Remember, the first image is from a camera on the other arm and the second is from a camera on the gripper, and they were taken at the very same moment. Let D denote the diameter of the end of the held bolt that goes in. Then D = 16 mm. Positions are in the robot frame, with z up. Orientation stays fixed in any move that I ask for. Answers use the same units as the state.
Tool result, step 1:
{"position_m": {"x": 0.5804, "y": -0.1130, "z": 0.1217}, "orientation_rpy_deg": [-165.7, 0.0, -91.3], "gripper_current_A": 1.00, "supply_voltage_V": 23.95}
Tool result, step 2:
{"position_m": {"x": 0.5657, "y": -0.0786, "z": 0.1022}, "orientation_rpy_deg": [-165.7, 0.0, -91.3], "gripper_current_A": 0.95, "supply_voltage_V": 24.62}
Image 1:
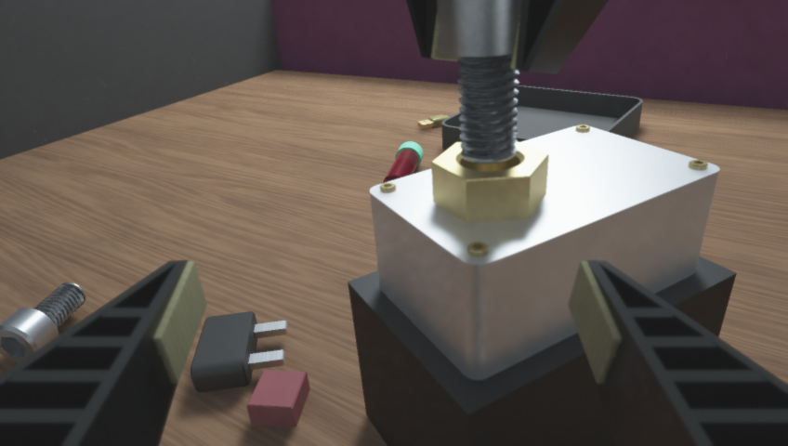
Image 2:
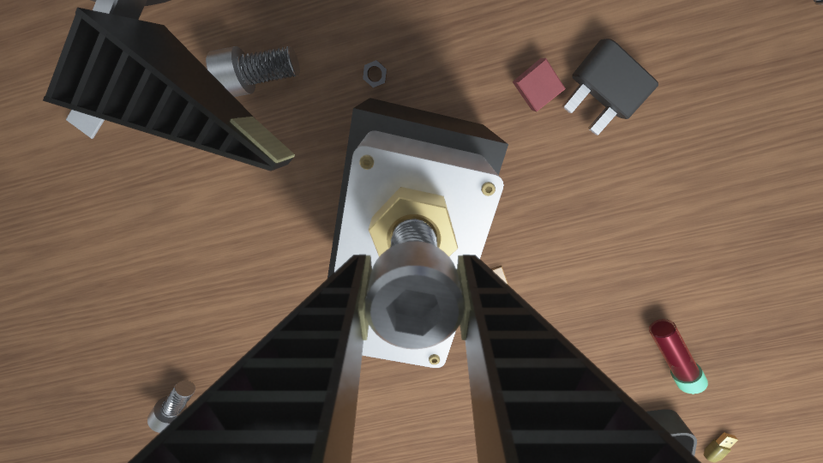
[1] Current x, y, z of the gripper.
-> {"x": 0.5657, "y": -0.0786, "z": 0.1022}
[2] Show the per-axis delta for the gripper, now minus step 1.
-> {"x": -0.0147, "y": 0.0344, "z": -0.0195}
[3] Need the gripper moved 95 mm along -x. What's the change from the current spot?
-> {"x": -0.0950, "y": 0.0000, "z": 0.0000}
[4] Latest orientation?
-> [-165.7, 0.0, -91.3]
